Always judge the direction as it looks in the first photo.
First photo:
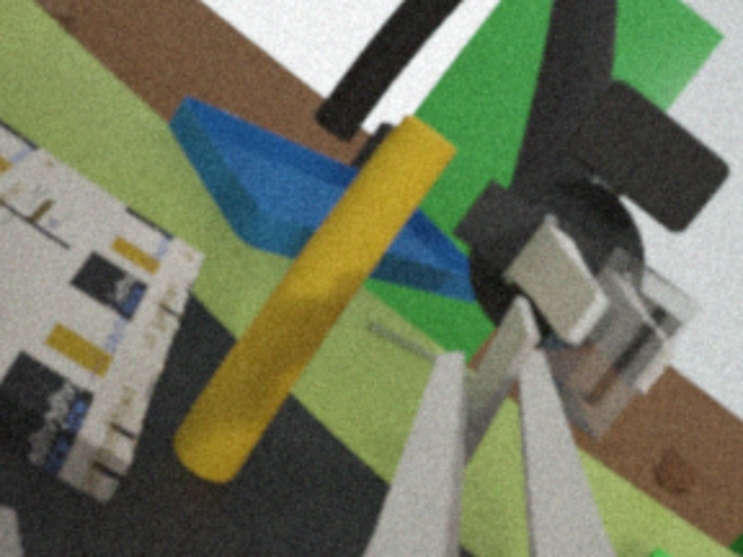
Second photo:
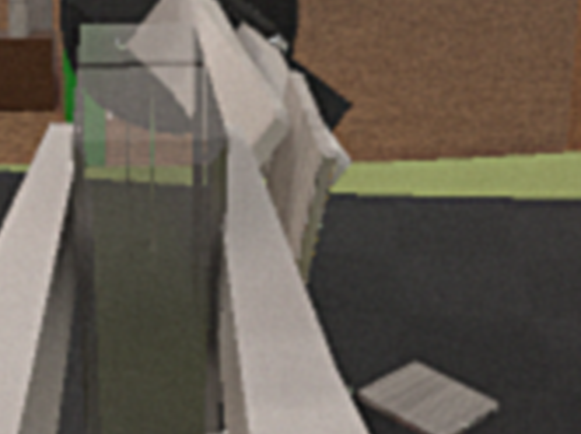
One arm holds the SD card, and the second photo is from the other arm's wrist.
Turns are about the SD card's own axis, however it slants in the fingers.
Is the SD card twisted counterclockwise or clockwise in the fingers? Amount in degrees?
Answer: Clockwise, 29.7°
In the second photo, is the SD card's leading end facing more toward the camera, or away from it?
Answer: Toward
